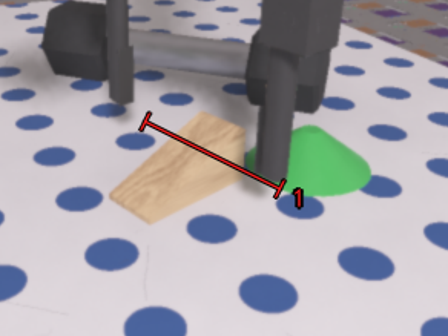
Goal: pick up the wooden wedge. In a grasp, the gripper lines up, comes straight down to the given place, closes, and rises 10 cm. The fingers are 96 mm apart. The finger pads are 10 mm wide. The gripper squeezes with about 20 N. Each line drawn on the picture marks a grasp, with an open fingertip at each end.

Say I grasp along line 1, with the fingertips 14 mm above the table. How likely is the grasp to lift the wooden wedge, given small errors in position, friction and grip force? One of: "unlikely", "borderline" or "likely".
likely
